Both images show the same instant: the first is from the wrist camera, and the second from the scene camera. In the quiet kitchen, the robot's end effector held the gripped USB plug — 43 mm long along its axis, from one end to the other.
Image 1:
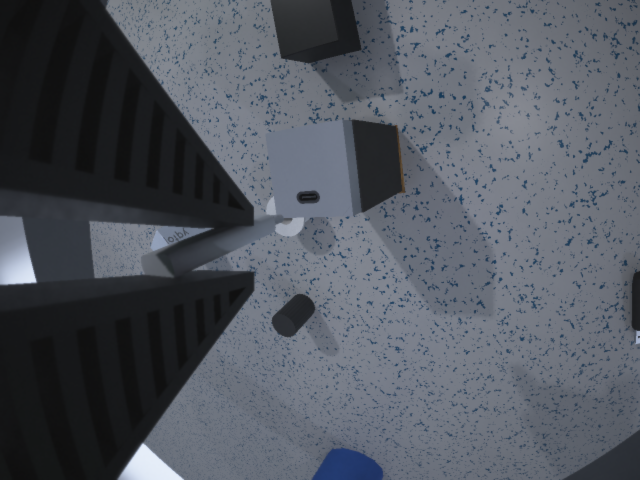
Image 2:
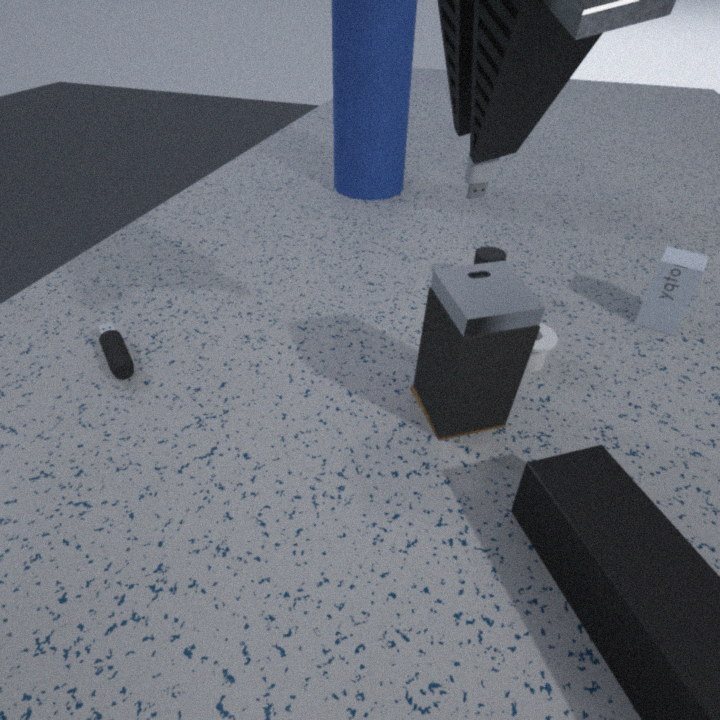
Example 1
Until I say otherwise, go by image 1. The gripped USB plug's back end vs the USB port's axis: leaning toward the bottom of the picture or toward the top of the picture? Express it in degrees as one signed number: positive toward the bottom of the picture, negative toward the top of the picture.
+0.4
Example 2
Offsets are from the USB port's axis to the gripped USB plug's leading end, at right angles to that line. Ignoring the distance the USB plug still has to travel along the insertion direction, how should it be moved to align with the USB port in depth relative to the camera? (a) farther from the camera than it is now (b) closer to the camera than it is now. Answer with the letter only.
a
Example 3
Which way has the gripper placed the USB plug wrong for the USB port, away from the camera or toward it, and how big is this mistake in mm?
Toward the camera, 9 mm.
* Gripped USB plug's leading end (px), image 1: [273, 219]
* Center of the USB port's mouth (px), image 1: [308, 197]
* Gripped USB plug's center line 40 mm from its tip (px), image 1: [168, 261]
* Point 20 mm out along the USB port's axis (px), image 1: [280, 206]
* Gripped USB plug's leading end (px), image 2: [475, 196]
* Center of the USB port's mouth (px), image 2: [479, 274]
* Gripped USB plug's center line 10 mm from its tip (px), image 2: [480, 172]
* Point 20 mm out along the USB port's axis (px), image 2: [488, 235]
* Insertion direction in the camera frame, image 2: [-0.04, 0.73, 0.68]
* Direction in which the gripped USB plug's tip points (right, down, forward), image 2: [-0.03, 0.73, 0.68]
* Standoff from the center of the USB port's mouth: 0.038 m
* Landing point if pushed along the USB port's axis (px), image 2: [459, 276]
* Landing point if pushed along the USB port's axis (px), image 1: [328, 198]
